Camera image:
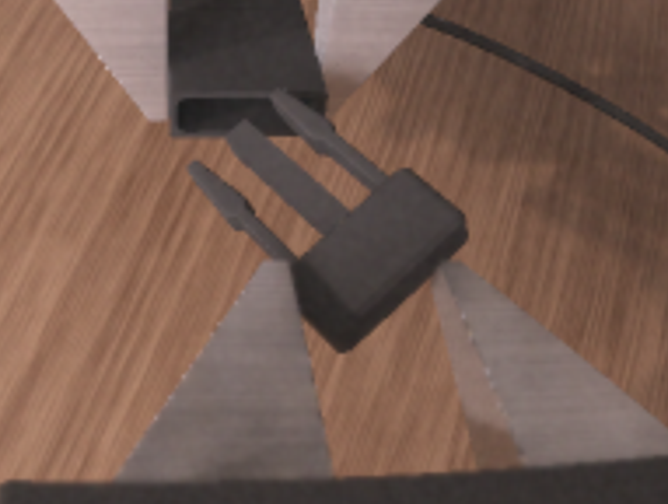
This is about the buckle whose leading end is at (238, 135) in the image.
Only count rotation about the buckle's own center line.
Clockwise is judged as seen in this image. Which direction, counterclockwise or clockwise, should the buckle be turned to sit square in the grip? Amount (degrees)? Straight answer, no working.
27 degrees clockwise

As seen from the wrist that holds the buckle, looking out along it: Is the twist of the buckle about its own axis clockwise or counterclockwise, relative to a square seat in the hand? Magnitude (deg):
27 degrees counterclockwise
